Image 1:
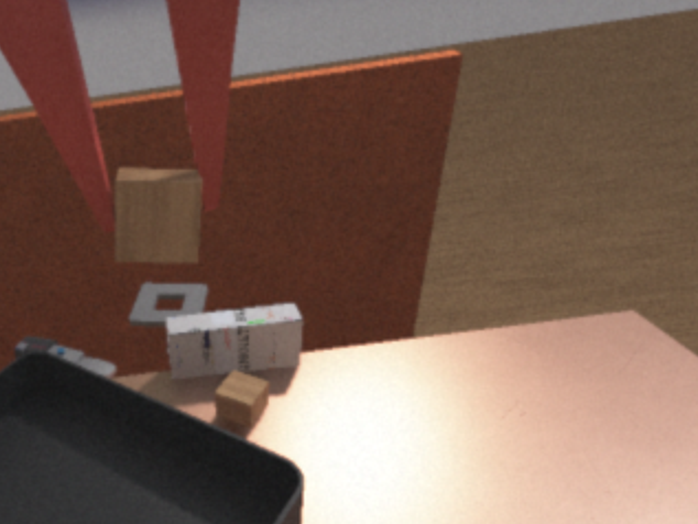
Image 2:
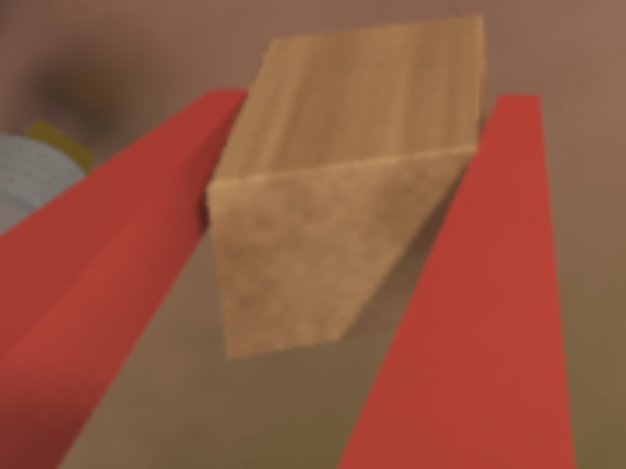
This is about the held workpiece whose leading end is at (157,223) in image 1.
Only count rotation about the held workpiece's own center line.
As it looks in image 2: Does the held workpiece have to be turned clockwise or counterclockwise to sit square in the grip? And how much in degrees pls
clockwise, 13.3°
